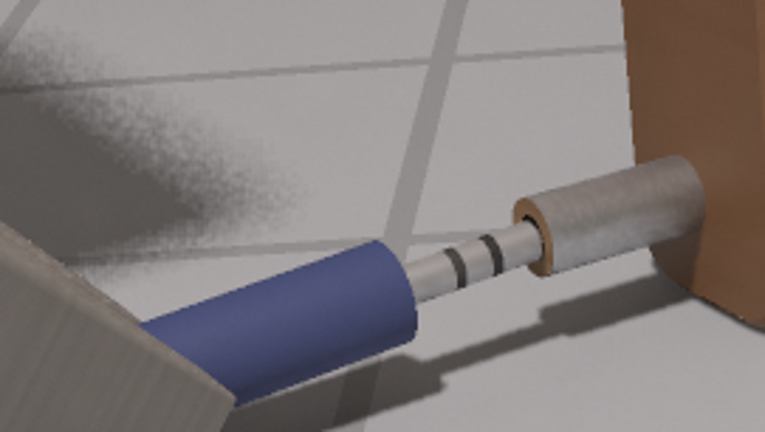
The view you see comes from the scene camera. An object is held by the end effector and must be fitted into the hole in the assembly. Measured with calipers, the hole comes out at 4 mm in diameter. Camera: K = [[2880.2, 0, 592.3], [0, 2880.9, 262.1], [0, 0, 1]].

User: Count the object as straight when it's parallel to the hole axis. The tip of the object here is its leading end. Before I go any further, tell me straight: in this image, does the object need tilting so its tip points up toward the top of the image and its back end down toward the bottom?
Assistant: No
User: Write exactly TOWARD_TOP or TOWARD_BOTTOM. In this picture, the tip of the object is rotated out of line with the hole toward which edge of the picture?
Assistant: TOWARD_TOP
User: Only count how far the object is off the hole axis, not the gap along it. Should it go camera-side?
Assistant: No.
